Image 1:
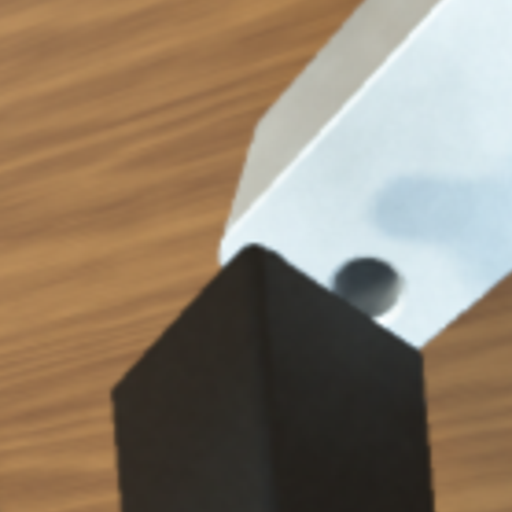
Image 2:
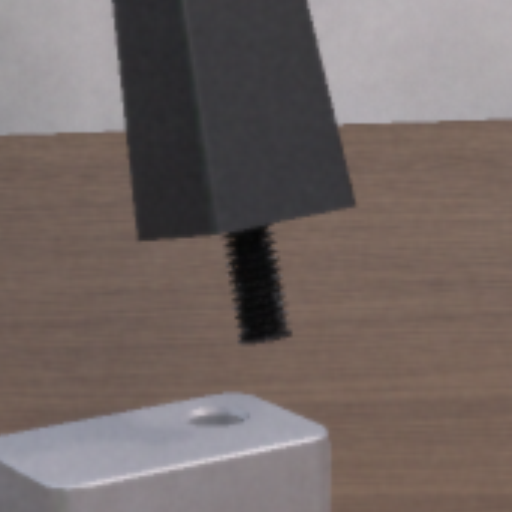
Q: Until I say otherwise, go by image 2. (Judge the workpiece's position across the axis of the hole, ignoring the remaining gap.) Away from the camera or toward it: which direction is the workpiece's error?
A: Toward the camera.

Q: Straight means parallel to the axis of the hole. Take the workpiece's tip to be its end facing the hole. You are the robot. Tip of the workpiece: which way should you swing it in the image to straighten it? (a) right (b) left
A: b

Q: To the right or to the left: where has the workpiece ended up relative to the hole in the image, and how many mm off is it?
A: To the right, 9.4 mm

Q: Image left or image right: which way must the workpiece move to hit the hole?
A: Image left

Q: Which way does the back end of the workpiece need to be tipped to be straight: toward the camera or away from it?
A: The back end needs to be tipped toward the camera.

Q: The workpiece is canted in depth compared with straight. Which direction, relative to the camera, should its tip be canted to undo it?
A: Away from the camera
